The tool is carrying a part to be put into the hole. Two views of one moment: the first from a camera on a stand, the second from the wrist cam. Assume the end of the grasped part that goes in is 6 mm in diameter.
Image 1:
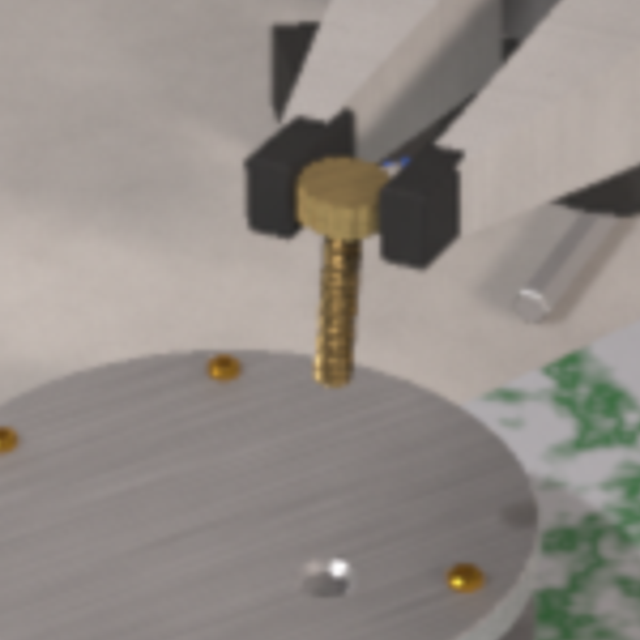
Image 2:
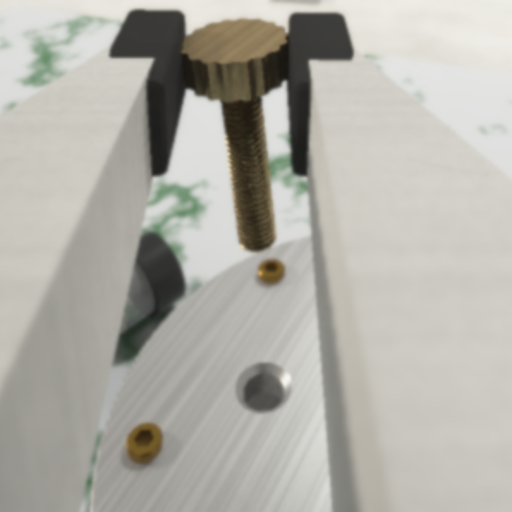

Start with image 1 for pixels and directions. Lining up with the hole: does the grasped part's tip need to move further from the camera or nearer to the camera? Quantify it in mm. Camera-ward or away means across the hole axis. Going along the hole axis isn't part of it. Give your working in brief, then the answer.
Image 1: tip at [333, 377], hole at [325, 579]
Image 2: tip at [257, 239], hole at [263, 387]
Let g be the gap along the axis, d the offset away from image 1's camera, and s the offset to the right in image 1
s ≈ 1.0 mm
In image 1 it looks 29.9 mm out along the axis: 0.82 g + 0.57 d = 29.9
In image 2 it looks 19.7 mm out along the axis: 0.61 g - 0.72 d - 0.34 s = 19.7
Solving: g = 35.1 mm, d = 1.9 mm
Answer: Nearer, 1.9 mm
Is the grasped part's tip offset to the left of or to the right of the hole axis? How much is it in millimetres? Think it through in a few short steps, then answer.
Tip at [333, 377], hole at [325, 579]
Gap along the axis ≈ 35.2 mm
Pushed straight in, it lands at [331, 572]
Its miss has a component of 6.5 px to the right
Scale that way ≈ 6.53 px/mm
Offset = 6.5 / 6.53 = 1.0 mm
Answer: Right, 1.0 mm
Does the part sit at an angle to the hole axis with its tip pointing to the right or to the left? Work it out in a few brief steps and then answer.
Tip at [333, 377]
30 mm back along its center line: [345, 205]
If it were straight, that would be at [334, 202]
The difference has a component of 11.3 px to the right
At about 6.89 px/mm, that's 11.3 / 6.89 = 1.6 mm
Its top leans asin(1.6 / 30) = 3° that way, so its tip points to the left
Answer: Left
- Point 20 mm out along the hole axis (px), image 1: [325, 469]
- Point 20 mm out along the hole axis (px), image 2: [260, 303]
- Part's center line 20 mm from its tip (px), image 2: [244, 128]
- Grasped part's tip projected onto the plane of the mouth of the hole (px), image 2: [263, 397]
